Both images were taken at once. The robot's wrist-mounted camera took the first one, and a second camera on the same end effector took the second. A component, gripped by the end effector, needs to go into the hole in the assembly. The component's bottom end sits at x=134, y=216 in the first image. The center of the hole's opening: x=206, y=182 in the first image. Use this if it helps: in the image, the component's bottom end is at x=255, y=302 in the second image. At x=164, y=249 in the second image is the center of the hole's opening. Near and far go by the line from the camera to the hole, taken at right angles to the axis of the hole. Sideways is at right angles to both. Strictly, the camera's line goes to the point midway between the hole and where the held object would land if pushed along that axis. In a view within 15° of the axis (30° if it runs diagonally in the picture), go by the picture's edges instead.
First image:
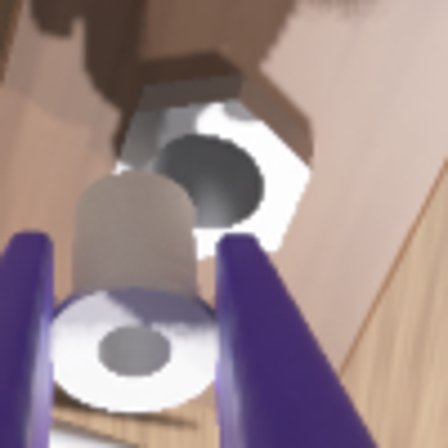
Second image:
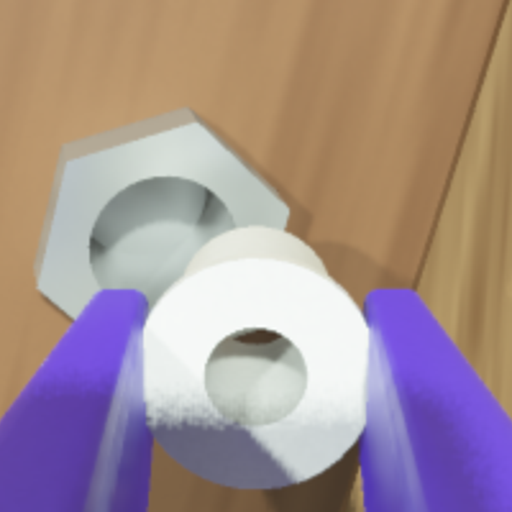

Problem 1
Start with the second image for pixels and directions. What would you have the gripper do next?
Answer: Tilt the component's rear end 8° right and 9° away from the camera, pivoting on its tip. Move the component 6 mm left and 5 mm toward the camera. Then push it straight in.
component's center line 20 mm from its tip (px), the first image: x=134, y=331
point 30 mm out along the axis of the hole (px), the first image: x=169, y=330
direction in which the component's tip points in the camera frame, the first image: [0.00, -0.67, 0.74]
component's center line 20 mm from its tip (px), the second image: x=255, y=365
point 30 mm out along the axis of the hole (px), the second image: x=209, y=357
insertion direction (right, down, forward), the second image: [-0.18, -0.39, 0.90]
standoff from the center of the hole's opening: 12 mm
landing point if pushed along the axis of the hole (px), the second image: x=235, y=263
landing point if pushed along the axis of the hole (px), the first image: x=150, y=164
